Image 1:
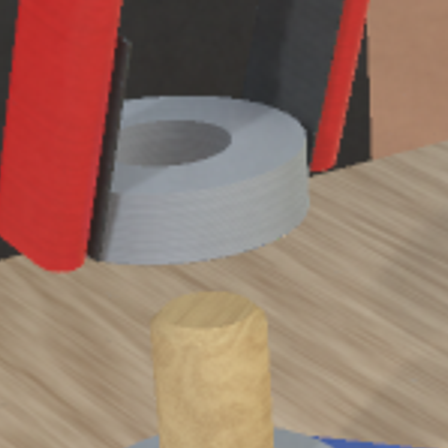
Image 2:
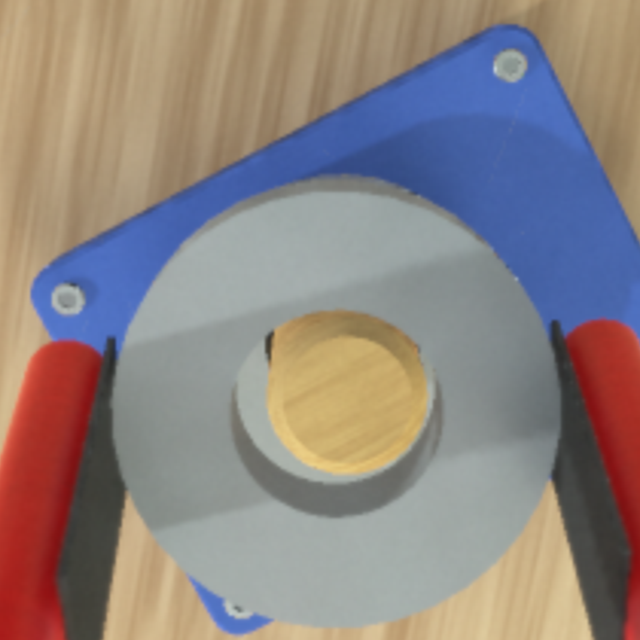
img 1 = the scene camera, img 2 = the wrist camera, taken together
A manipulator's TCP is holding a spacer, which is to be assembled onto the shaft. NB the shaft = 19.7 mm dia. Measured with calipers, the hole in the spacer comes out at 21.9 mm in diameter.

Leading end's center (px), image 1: (170,212)
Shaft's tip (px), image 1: (207,309)
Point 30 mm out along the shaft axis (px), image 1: (195,139)
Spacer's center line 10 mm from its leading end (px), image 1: (166,154)
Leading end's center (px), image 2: (335,387)
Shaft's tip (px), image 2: (347,400)
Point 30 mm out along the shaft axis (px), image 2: (353,471)
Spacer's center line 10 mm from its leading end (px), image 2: (336,409)
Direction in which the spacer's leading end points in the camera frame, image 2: [-0.02, -0.16, 0.99]
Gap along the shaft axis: 16.5 mm
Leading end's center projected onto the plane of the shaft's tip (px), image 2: (333,355)
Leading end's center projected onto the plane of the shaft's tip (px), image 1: (177,304)

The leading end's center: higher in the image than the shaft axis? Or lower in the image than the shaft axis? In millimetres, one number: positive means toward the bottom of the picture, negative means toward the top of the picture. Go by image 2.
-5.6

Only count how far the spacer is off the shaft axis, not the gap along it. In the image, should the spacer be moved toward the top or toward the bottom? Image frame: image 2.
Bottom

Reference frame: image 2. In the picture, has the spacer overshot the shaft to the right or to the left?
It has overshot to the left.

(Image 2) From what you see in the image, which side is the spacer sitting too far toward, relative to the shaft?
The left

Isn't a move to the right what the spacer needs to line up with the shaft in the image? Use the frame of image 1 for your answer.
Yes

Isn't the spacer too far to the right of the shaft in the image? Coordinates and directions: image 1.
No

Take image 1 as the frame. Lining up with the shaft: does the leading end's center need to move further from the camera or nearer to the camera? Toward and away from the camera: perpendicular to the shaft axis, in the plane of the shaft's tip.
Nearer

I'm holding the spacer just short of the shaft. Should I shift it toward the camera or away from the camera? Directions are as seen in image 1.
I should shift it toward the camera.
